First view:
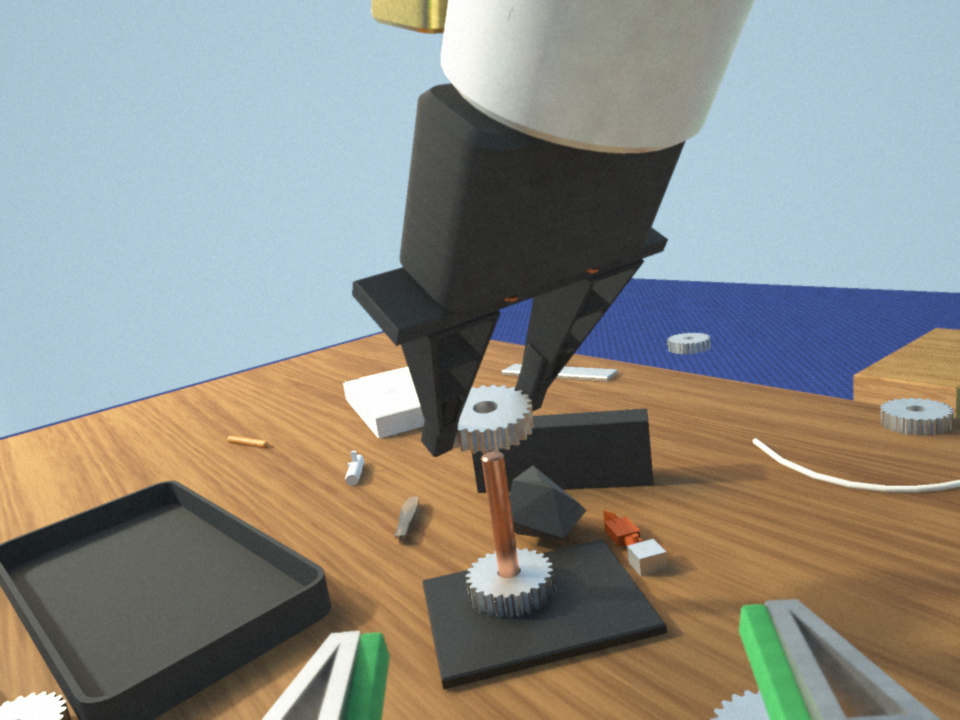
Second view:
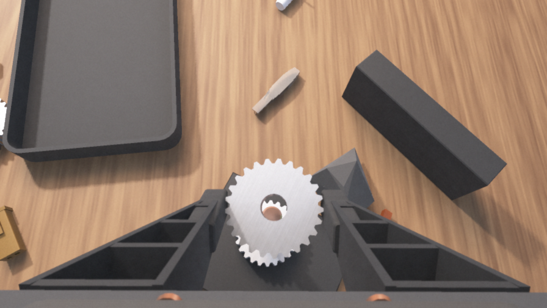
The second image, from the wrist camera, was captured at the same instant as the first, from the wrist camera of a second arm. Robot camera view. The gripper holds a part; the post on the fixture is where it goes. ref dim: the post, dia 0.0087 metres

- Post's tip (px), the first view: (492, 455)
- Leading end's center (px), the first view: (487, 428)
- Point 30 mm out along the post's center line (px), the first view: (481, 382)
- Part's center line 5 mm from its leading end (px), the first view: (486, 417)
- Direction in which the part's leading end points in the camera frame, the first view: [0.11, 0.90, 0.42]
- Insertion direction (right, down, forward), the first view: [0.14, 0.96, 0.25]
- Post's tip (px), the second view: (271, 216)
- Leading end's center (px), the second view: (274, 208)
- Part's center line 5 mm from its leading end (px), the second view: (274, 207)
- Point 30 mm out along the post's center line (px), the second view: (276, 200)
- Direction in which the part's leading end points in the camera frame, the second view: [0.04, 0.18, 0.98]
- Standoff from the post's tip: 10.8 mm
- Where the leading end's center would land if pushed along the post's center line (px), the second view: (273, 213)
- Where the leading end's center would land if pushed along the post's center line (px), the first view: (491, 453)

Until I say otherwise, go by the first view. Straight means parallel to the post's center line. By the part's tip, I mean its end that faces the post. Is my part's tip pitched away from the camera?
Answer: Yes.

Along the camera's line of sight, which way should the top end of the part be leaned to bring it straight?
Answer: Away from the camera

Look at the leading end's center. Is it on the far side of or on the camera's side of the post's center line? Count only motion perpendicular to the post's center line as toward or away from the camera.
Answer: Far side

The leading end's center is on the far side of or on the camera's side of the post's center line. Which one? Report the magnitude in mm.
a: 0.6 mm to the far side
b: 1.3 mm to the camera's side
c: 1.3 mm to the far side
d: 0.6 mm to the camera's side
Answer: c

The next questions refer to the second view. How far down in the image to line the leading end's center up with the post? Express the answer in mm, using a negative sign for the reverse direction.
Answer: 1.2

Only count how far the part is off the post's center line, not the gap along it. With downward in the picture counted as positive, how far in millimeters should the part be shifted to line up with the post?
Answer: +1.2 mm
